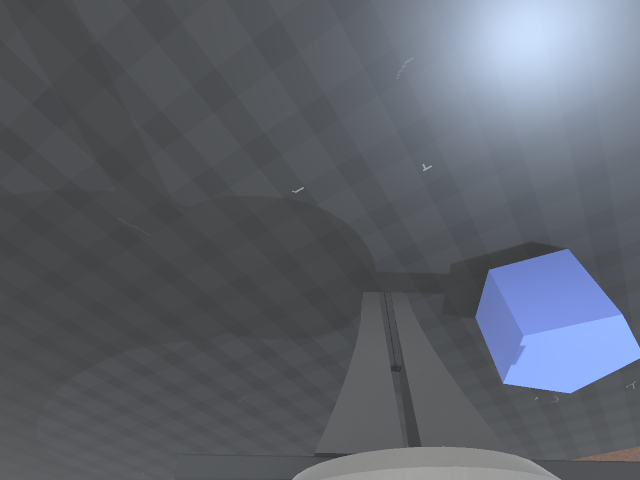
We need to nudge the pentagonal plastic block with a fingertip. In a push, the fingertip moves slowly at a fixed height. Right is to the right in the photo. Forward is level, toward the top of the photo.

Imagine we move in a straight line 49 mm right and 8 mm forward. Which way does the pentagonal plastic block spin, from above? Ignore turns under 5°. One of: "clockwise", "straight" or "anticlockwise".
clockwise
